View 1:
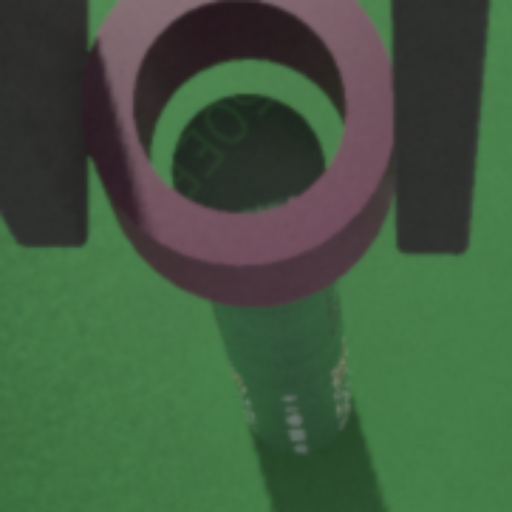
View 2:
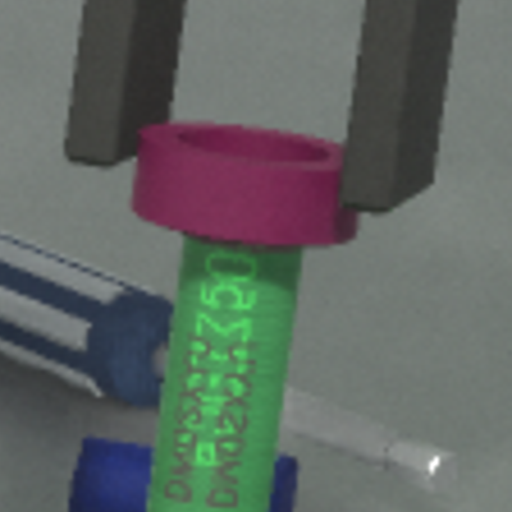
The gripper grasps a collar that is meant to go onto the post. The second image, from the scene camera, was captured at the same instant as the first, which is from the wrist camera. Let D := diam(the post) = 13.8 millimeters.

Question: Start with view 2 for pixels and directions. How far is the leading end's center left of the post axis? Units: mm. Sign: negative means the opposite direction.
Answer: 0
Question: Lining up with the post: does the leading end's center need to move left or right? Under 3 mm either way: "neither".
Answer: neither
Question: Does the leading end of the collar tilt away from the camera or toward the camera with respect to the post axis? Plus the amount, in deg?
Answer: 0 degrees
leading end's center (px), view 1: (250, 160)
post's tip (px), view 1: (249, 171)
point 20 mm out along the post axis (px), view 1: (221, 39)
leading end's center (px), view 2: (243, 222)
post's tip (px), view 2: (244, 240)
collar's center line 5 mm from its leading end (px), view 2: (249, 179)
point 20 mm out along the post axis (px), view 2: (268, 66)
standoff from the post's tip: 2 mm
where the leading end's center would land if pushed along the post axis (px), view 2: (241, 239)
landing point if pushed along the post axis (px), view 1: (253, 171)
